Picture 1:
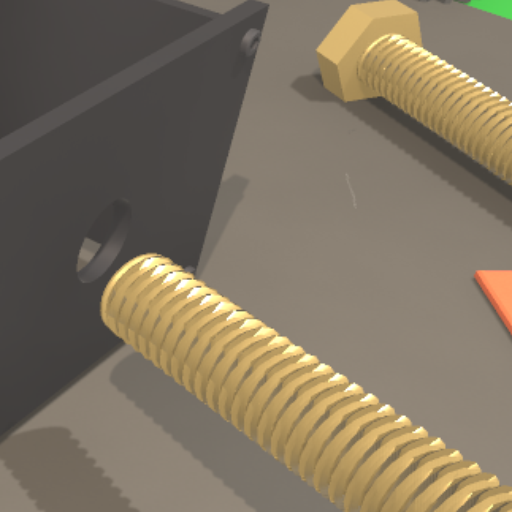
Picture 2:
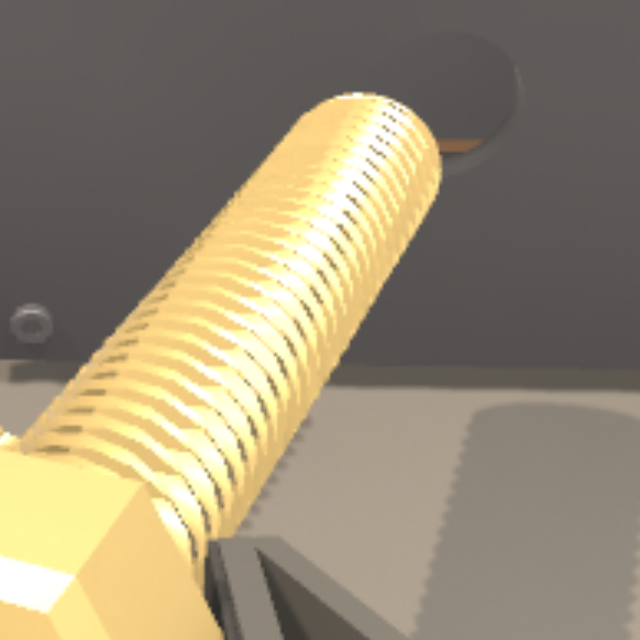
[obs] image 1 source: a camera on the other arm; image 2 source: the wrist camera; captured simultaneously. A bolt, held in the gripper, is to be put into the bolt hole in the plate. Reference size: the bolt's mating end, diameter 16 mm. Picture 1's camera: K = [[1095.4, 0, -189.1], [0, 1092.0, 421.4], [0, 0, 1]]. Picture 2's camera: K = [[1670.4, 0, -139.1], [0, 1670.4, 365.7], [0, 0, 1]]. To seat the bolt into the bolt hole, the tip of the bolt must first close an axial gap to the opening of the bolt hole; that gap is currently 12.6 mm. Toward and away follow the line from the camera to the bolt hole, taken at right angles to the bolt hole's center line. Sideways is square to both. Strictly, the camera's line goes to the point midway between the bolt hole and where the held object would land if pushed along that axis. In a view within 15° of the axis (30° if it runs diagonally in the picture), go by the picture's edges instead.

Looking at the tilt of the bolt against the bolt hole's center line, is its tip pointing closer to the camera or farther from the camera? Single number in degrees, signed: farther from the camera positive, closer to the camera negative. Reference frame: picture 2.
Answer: 12
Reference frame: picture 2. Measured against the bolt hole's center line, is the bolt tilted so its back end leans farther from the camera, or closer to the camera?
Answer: closer
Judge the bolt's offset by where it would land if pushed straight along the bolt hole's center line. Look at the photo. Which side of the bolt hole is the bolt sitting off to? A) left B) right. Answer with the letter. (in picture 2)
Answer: A
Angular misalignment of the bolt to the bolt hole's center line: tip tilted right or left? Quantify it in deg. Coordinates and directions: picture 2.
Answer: right, 17°
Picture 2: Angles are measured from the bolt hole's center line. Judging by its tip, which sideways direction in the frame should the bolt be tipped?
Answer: Left
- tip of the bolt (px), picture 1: [135, 291]
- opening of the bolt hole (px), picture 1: [104, 241]
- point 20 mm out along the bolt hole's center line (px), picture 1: [199, 285]
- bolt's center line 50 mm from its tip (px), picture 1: [353, 449]
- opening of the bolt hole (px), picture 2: [438, 106]
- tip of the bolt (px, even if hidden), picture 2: [363, 165]
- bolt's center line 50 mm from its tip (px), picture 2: [204, 381]
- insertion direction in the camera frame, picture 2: [0.14, -0.55, 0.82]
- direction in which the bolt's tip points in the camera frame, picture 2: [0.48, -0.43, 0.77]
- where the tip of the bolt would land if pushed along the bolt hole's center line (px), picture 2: [350, 111]
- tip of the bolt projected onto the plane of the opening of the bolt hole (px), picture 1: [75, 263]
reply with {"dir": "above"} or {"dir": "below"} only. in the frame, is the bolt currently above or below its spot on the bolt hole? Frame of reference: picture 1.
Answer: {"dir": "below"}
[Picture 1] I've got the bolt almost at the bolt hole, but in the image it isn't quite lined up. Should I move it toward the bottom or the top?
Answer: top
